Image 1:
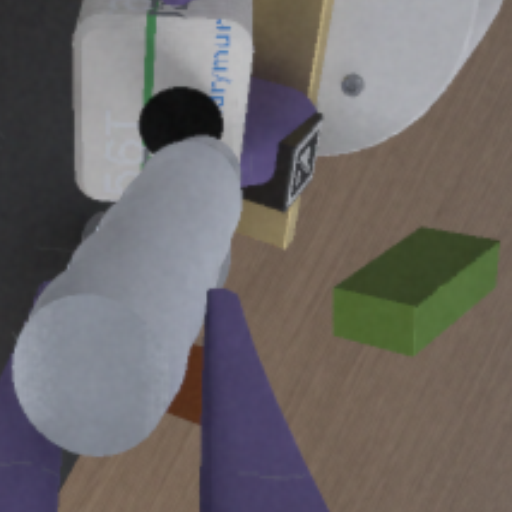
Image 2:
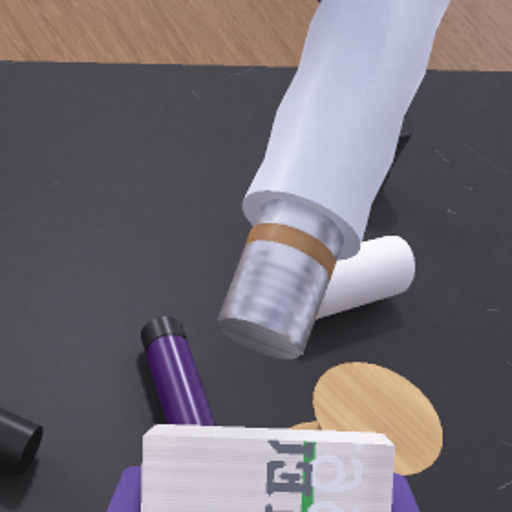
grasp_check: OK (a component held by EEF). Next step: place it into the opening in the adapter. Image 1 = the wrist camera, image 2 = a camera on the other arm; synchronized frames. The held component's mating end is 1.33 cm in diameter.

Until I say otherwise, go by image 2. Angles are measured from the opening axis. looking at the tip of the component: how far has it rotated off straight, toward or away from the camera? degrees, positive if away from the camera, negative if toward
-8°
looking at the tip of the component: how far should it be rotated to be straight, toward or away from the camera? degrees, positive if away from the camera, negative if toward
+8°
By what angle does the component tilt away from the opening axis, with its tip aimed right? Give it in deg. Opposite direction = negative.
-18
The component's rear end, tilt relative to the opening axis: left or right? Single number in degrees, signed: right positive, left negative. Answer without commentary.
18
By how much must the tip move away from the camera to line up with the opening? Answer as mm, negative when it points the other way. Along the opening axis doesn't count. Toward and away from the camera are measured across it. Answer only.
4.3
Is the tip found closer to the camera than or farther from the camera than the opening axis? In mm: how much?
4.3 mm closer
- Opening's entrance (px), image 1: [180, 126]
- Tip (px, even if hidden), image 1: [202, 174]
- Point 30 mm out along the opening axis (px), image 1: [172, 225]
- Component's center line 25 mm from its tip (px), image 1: [179, 215]
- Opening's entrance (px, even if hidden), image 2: [264, 432]
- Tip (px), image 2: [259, 339]
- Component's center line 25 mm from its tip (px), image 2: [318, 181]
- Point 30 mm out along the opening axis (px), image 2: [272, 229]
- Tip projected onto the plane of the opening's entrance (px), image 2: [255, 430]
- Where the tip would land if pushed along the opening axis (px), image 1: [204, 134]
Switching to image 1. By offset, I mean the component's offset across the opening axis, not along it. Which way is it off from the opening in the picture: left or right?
Right
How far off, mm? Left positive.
-4.3 mm
